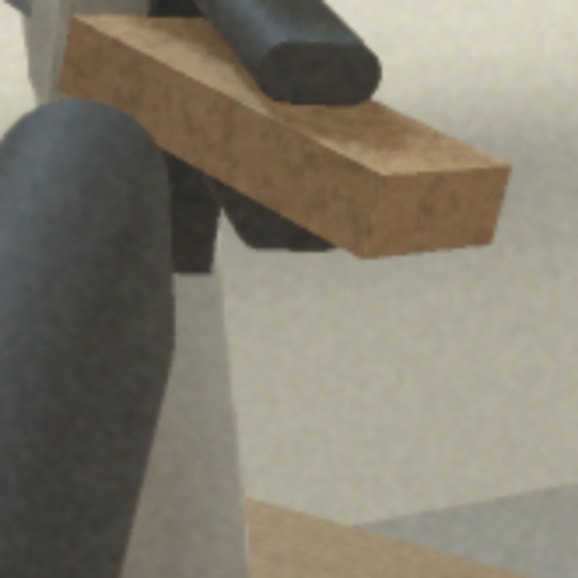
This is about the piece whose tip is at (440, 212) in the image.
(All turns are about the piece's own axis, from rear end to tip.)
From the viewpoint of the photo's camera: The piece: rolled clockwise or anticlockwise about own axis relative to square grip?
clockwise

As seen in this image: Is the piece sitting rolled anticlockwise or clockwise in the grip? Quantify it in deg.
clockwise, 5 degrees

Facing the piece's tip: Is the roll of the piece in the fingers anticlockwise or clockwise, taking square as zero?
clockwise

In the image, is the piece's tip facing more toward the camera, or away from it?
toward

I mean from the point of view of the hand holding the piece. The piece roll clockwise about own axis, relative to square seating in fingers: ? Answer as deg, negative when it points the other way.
-5
